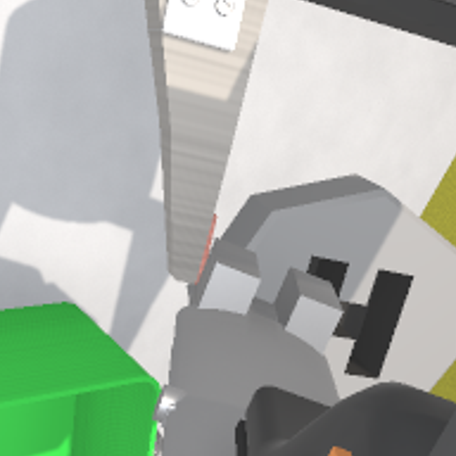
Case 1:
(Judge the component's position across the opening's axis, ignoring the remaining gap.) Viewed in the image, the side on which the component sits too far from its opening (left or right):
Left

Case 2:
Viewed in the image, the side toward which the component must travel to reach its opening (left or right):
Right

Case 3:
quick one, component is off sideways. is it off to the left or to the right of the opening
to the left

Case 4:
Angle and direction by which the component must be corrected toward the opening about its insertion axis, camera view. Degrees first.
7° counterclockwise

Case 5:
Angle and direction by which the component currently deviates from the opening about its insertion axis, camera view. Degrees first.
7° clockwise

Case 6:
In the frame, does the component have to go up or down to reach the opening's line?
It has to go down in the frame.

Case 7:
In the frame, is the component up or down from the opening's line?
It's up from the line in the frame.

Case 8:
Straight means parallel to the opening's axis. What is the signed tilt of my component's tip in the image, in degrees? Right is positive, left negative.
13°
